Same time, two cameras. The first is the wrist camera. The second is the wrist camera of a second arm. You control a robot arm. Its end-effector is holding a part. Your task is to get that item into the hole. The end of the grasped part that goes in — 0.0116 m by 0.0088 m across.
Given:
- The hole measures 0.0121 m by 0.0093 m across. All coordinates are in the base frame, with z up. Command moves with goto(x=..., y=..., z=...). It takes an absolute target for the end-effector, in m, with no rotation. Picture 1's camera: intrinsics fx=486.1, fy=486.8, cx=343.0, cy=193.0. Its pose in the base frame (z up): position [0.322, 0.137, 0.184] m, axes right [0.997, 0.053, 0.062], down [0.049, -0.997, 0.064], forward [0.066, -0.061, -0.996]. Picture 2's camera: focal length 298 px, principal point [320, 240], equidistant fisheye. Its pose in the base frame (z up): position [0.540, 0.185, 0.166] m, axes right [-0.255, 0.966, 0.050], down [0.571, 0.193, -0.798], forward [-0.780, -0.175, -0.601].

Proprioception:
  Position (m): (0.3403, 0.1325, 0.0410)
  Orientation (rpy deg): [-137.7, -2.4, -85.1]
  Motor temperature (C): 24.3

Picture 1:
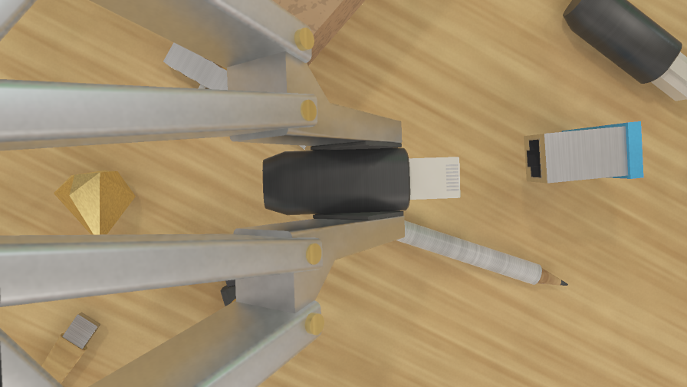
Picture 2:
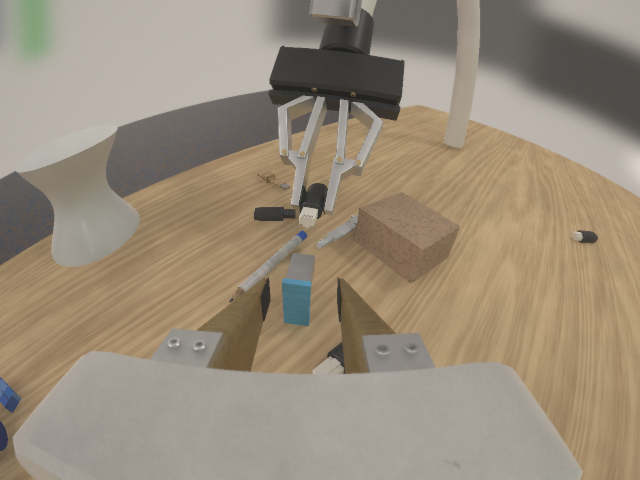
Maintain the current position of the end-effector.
goto(x=0.3403, y=0.1325, z=0.0410)
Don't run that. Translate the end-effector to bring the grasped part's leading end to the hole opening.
goto(x=0.3695, y=0.1396, z=0.0274)
